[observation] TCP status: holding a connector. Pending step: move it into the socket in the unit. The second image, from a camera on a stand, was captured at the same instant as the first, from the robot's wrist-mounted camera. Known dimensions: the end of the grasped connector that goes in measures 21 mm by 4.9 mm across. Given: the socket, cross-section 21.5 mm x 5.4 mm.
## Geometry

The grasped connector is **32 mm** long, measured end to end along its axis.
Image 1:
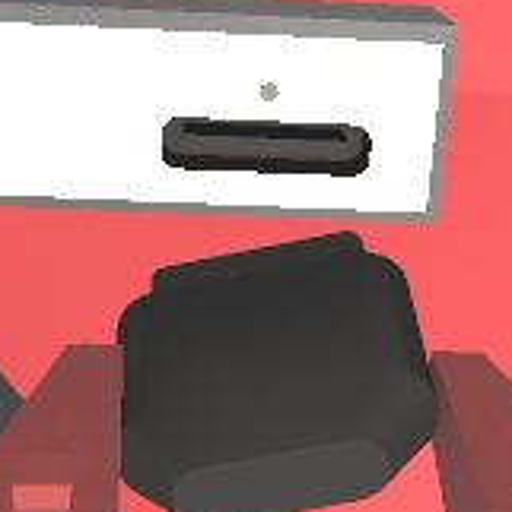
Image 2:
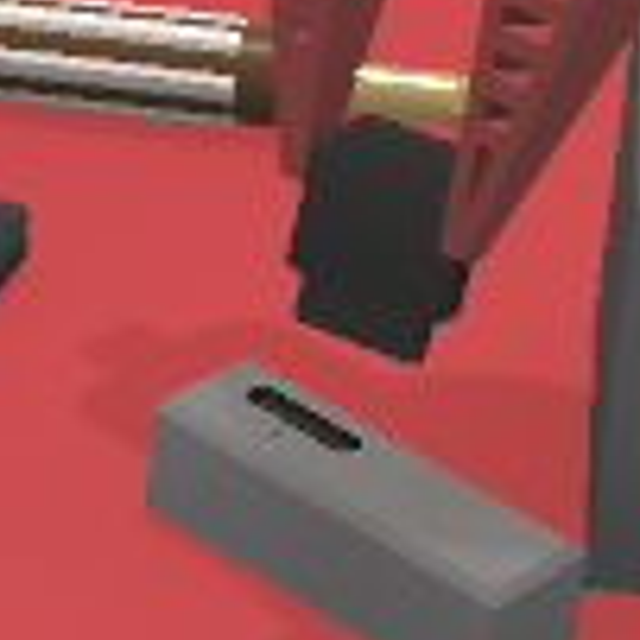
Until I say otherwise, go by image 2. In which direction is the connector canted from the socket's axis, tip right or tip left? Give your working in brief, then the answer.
Tip at [358, 339]
30 mm back along its center line: [407, 148]
If it were straight, that would be at [374, 162]
The difference has a component of 32.3 px right
At about 6.97 px/mm, that's 32.3 / 6.97 = 4.6 mm
Its tail end leans asin(4.6 / 30) = 9° that way, so its tip points left
Answer: Left

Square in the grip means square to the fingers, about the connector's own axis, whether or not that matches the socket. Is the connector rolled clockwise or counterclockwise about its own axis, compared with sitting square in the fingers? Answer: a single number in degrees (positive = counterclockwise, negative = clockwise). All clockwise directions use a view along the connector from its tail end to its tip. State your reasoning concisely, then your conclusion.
Across its tip, its midline runs from [295, 315] to [421, 364]
Square in the fingers, that would run from [305, 312] to [411, 367]
So it's rolled about 15° counterclockwise
Answer: 15

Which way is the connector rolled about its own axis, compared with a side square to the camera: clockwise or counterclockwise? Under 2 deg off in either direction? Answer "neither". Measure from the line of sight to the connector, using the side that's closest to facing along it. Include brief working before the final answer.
Across its tip, its midline runs from [295, 315] to [421, 364]
Square to the camera, that would run from [288, 321] to [427, 357]
So it's rolled about 21° clockwise
Answer: Clockwise

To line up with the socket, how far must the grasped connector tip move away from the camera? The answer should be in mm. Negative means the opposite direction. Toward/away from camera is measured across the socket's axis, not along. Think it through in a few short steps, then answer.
Tip at [358, 339], socket at [303, 419]
Gap along the axis ≈ 10.1 mm
Pushed straight in, it lands at [352, 397]
Its miss has a component of 26.7 px farther from the camera
Scale that way ≈ 3.73 px/mm
Offset = 26.7 / 3.73 = 7.2 mm
Answer: -7.2

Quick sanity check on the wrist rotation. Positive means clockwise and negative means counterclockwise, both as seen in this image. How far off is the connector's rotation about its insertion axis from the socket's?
-15°

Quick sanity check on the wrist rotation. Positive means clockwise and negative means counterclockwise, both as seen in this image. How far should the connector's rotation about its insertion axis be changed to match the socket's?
15°

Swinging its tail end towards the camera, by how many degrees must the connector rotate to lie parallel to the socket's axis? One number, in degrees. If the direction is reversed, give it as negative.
14

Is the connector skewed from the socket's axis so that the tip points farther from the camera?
No
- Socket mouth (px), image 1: [266, 146]
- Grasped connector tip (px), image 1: [258, 268]
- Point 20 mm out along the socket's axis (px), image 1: [276, 192]
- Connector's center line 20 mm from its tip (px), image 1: [271, 392]
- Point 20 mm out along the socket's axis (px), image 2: [313, 303]
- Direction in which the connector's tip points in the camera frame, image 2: [-0.24, 0.92, 0.31]
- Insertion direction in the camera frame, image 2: [-0.08, 0.85, 0.52]
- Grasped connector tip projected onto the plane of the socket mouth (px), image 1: [253, 241]
